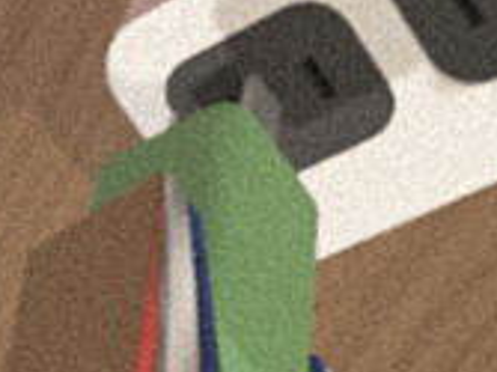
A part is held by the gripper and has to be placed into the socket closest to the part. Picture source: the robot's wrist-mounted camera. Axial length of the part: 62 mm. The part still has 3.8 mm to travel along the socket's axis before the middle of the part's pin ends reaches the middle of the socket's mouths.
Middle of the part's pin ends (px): (224, 111)
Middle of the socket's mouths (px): (278, 99)
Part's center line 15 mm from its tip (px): (213, 172)
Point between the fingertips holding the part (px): (189, 324)
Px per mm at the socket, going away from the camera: 6.4
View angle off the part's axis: 32.2°
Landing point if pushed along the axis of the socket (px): (228, 98)
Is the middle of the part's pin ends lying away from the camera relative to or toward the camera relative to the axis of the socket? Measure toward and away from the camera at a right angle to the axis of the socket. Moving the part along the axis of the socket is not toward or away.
Away
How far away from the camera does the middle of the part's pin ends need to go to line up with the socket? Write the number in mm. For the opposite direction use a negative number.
-1.8
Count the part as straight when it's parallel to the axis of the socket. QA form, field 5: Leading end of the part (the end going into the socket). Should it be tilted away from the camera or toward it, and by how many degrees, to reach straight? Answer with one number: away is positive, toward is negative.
2.8°
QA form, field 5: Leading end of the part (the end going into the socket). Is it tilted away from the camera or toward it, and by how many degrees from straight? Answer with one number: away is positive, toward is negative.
-2.8°
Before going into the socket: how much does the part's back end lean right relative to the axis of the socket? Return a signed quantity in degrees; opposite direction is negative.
+2.5
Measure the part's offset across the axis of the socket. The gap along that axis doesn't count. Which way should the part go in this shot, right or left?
It should go right.
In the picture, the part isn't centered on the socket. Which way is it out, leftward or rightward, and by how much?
Leftward, 6.8 mm
